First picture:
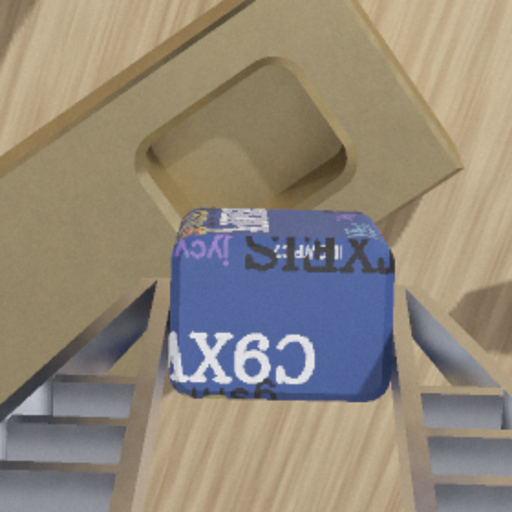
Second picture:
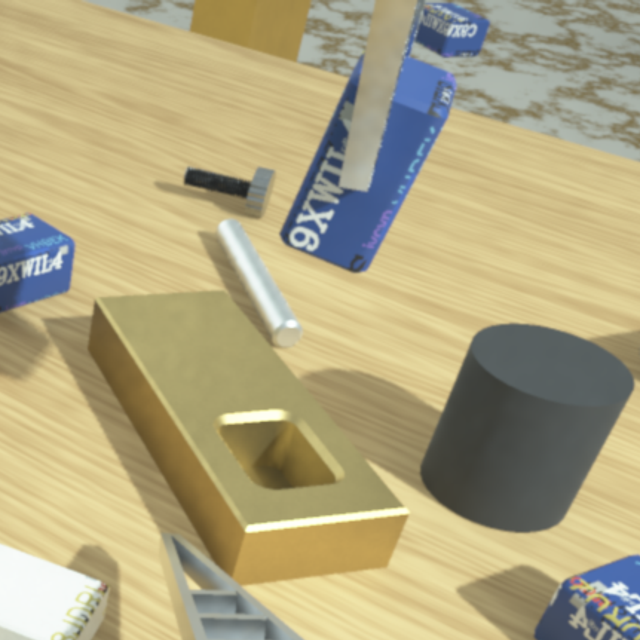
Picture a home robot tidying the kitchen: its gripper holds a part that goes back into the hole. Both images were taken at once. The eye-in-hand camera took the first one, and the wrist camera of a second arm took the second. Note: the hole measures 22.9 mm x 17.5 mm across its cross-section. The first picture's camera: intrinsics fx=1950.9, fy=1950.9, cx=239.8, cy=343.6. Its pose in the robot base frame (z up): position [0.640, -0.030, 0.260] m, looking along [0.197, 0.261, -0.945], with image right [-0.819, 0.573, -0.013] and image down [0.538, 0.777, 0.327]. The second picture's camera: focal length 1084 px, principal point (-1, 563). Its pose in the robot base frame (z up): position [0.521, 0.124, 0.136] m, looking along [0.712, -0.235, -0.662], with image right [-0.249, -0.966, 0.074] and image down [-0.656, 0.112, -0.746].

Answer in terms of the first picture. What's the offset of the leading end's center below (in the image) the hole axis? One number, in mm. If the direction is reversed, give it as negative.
1.8

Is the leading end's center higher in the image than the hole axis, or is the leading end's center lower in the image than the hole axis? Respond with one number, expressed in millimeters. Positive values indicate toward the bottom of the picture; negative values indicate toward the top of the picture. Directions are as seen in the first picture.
1.8

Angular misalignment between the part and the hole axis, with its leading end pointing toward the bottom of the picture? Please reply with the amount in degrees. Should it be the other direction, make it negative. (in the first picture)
9

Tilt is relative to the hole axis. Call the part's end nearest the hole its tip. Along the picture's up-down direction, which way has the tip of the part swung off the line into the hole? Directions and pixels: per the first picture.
Downward

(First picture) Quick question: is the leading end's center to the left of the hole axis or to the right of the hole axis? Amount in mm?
3.8 mm right

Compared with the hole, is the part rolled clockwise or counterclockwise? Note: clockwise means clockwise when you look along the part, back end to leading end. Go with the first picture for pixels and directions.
Clockwise
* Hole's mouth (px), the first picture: (245, 162)
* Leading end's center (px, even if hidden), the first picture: (276, 280)
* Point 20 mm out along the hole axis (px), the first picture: (244, 202)
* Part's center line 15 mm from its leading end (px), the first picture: (279, 301)
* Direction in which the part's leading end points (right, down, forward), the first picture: [0.00, -0.17, 0.99]
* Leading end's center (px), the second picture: (328, 236)
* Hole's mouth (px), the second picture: (277, 448)
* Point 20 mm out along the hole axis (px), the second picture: (303, 360)
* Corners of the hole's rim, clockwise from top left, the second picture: (214, 419), (291, 412), (343, 478), (261, 487)
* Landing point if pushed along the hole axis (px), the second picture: (265, 455)
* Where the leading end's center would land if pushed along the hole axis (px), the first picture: (274, 176)
